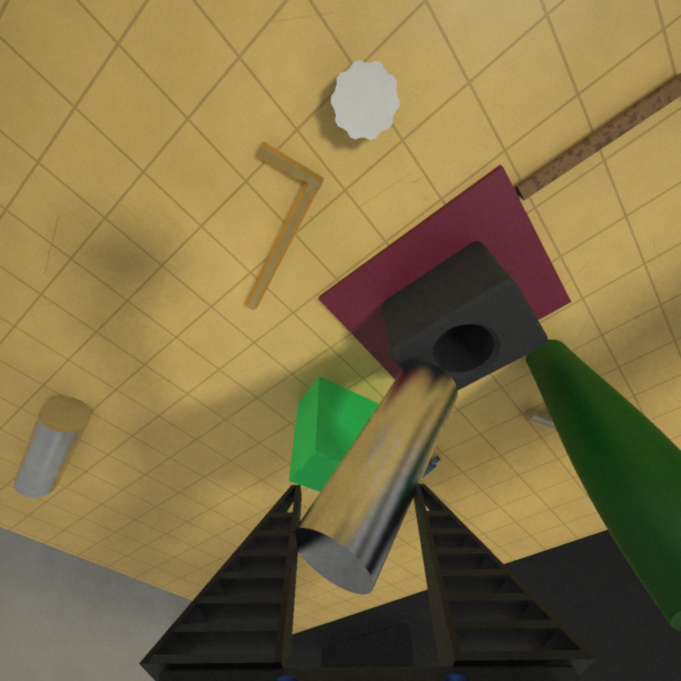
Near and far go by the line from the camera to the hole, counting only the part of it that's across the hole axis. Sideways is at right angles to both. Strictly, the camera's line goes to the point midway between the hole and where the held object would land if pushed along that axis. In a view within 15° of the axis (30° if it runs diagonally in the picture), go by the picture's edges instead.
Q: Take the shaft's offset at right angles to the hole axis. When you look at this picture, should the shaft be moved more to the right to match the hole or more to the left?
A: right
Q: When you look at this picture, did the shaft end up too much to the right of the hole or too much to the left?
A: left
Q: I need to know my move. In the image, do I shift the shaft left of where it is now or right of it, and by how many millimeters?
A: Right of it, 20.5 mm
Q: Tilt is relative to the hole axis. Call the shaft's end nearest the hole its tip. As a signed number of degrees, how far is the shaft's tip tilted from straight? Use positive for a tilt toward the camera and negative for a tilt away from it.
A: -13°
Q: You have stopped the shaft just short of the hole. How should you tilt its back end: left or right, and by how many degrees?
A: Right, 27°
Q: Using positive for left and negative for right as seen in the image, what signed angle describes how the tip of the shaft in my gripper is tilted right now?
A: -27°
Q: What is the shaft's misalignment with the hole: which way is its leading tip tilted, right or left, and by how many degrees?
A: Right, 27 degrees
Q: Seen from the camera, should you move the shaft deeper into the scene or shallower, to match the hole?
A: Shallower
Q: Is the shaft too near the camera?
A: No
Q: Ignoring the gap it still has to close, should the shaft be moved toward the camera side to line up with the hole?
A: Yes
